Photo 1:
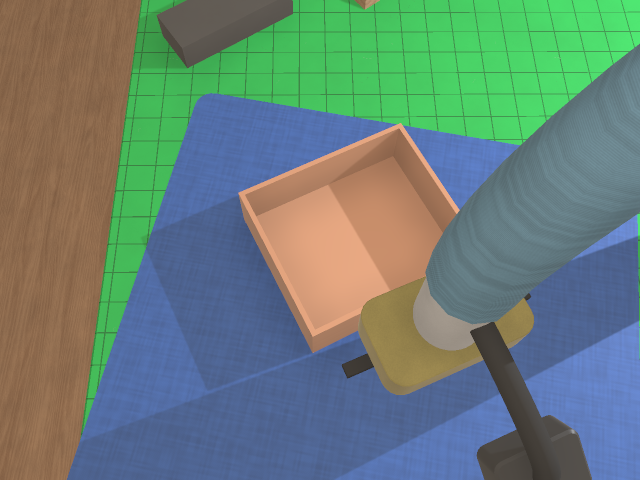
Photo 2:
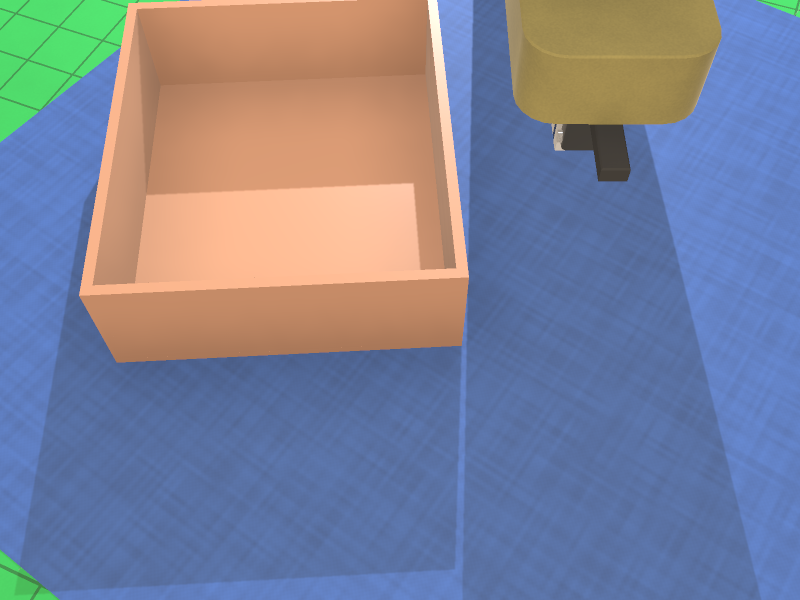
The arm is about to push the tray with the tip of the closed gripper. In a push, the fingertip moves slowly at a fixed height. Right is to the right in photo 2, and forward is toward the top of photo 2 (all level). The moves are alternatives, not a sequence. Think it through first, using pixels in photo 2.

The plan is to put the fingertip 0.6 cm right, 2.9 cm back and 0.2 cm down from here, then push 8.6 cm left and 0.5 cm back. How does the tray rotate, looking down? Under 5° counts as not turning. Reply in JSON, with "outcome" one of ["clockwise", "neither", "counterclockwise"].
Center of mass: (288, 177)
Path: (588, 198) to (358, 208)
Looking along the push, its line passes 3.6 cm left of the center of mass.
Pushing on the left turns it clockwise.
Answer: {"outcome": "clockwise"}

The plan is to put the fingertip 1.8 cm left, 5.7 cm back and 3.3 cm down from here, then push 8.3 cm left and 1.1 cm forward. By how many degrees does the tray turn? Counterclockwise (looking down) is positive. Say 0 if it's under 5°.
Center of mass: (288, 177)
Path: (521, 306) to (307, 283)
Looking along the push, its line passes 4.5 cm left of the center of mass.
Pushing on the left turns it clockwise.
Answer: -19
